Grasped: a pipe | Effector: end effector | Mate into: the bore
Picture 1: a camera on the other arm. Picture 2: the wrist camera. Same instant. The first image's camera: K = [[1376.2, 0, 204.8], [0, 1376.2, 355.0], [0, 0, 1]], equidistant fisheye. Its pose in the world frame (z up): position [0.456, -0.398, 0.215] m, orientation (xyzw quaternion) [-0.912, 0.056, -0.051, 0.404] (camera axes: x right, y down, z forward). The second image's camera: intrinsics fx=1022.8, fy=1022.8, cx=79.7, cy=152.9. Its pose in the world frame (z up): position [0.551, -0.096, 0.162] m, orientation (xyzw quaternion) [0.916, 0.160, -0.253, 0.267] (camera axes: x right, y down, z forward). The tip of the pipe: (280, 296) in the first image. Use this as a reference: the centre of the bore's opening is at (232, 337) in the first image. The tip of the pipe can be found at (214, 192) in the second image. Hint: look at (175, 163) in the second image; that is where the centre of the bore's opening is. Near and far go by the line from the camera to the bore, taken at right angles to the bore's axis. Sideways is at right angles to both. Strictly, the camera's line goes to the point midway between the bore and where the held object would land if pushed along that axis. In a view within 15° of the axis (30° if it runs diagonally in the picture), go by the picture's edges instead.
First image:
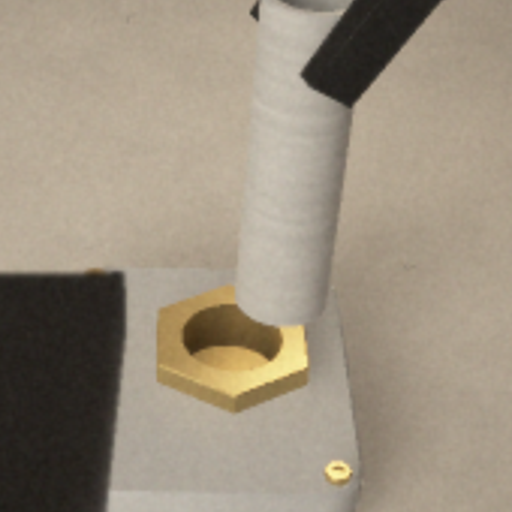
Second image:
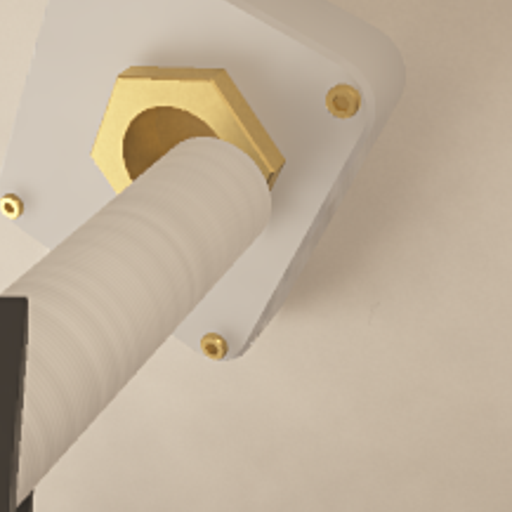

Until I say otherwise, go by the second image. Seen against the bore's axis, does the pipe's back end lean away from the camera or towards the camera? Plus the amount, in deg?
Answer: 1° towards

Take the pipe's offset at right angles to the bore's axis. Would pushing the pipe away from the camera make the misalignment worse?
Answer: No
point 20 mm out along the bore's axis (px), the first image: (238, 259)
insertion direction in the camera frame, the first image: [-0.05, 0.74, 0.67]
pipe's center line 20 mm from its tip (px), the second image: (151, 254)
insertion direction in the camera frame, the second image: [0.55, -0.41, 0.73]
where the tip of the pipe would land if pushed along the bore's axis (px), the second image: (234, 173)
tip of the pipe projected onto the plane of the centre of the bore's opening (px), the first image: (278, 323)
